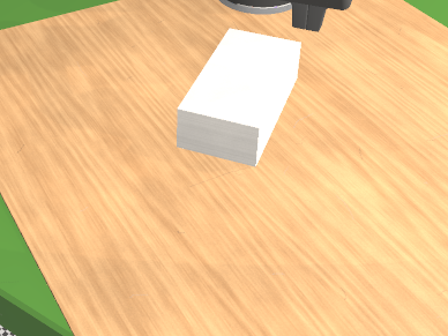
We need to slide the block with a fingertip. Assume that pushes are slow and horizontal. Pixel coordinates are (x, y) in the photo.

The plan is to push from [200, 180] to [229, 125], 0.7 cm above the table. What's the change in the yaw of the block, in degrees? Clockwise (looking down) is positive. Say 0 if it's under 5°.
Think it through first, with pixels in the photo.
In the photo, it goes mostly up.
The center of mass is at [241, 92]. Projected to the push's height, it's at [240, 101].
The push's line passes through the center of mass.
Pushing up, through the center of mass, slides it with almost no turn.
Answer: 0
